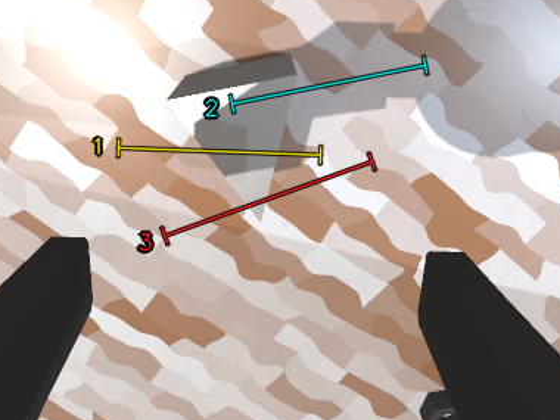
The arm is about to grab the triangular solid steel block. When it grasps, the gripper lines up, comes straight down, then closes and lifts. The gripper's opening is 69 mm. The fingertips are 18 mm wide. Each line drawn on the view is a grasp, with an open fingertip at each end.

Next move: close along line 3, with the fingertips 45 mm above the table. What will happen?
The fingers miss it, and close on air.
